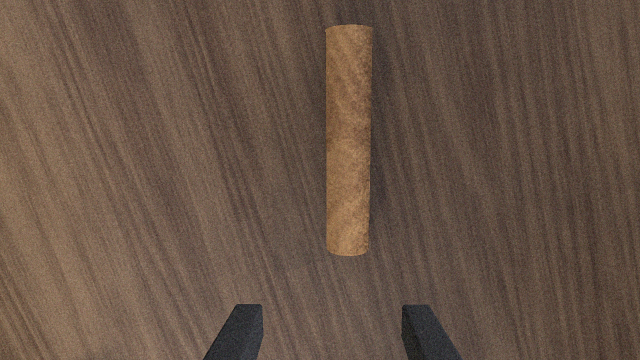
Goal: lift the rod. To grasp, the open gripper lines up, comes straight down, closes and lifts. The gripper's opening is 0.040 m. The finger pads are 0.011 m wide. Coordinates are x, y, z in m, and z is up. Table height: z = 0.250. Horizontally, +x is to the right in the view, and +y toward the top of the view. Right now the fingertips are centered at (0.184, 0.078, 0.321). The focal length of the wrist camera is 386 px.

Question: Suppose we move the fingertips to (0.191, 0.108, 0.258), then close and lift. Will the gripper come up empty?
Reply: No

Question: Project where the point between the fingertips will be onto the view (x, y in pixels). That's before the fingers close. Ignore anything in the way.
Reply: (347, 178)

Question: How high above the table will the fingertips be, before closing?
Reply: 0.008 m

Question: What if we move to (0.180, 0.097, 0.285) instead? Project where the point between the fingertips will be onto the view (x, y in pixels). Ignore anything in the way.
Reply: (320, 222)

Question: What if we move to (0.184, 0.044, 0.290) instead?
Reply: (331, 357)

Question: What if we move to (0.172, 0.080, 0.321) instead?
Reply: (288, 313)

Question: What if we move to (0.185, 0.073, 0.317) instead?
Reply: (334, 328)

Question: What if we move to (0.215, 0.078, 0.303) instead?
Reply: (423, 293)

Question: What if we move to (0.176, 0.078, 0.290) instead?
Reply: (307, 275)

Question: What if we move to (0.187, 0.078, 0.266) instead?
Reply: (337, 251)
